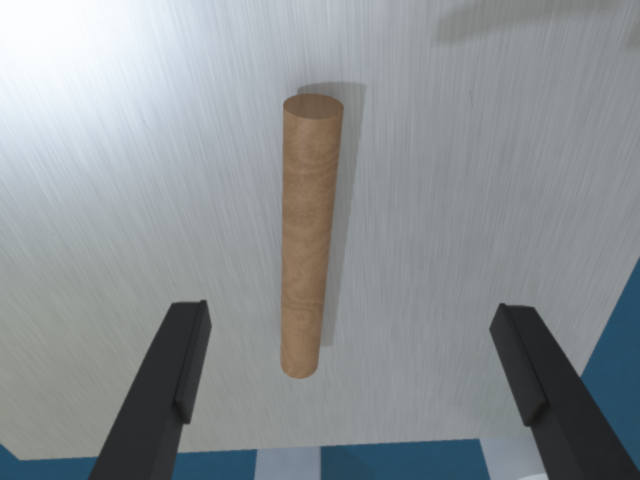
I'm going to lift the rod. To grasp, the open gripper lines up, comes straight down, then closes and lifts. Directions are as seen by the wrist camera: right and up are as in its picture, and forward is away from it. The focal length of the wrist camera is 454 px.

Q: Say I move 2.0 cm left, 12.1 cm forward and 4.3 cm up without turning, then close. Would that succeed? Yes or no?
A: Yes

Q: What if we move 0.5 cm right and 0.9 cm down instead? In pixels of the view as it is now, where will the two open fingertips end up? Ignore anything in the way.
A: (229, 351) and (513, 354)
